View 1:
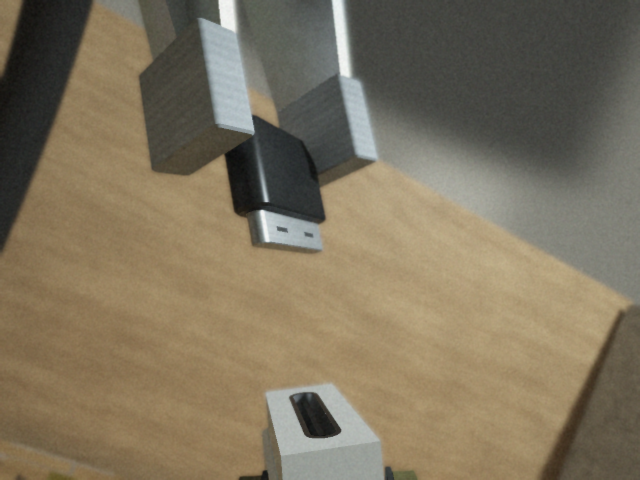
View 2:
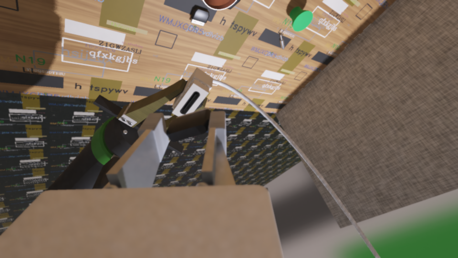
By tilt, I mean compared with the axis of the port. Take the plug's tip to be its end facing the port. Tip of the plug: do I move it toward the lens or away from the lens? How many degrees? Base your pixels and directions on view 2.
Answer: Toward the lens, 10°
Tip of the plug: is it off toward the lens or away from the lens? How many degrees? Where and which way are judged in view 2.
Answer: Away from the lens, 10°
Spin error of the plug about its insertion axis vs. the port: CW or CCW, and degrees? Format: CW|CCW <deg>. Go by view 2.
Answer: CW 35
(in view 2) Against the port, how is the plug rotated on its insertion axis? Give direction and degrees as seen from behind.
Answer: Clockwise 35°
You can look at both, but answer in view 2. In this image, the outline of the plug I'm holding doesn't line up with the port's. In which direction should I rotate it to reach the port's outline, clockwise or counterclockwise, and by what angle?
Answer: Counterclockwise, 35°.
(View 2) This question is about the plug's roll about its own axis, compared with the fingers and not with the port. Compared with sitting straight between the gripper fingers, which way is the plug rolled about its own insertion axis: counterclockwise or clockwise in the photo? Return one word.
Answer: counterclockwise
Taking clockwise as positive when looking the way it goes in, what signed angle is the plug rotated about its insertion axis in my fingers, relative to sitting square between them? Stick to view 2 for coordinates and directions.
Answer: -16°
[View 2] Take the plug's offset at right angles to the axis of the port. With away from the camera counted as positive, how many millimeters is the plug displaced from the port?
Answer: -13.7 mm
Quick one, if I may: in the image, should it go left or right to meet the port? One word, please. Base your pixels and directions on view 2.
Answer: left
